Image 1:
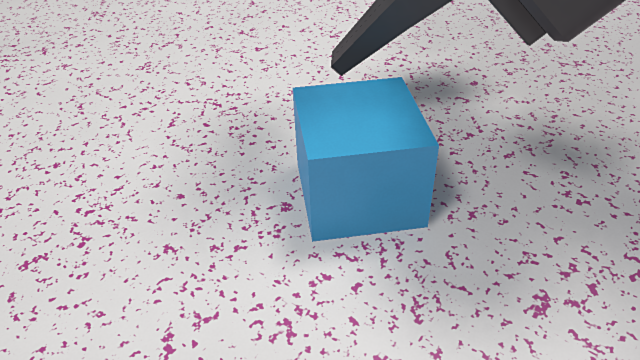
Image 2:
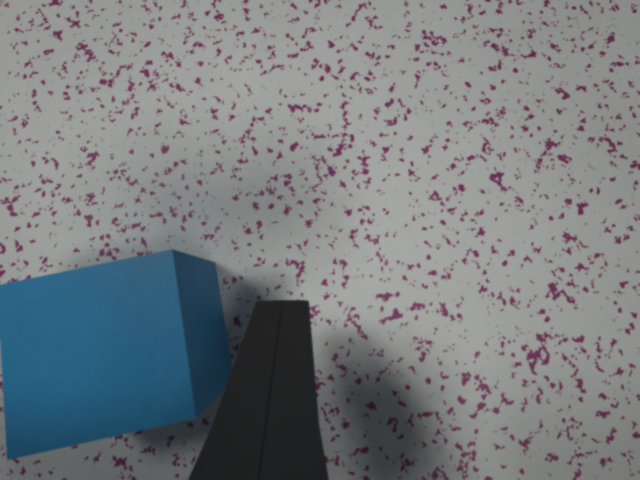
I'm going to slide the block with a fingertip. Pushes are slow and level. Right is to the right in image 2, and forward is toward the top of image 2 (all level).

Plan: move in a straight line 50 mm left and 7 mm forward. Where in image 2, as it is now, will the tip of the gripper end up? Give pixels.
(100, 279)

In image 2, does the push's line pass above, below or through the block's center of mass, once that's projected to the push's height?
Above it

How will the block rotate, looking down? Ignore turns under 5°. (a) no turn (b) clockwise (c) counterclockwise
c

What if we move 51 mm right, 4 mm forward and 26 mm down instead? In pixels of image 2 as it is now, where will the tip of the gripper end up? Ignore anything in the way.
(437, 293)

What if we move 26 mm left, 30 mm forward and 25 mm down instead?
(219, 219)

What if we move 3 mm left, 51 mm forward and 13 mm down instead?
(282, 149)

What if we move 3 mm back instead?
(283, 318)

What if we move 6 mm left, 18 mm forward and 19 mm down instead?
(273, 251)
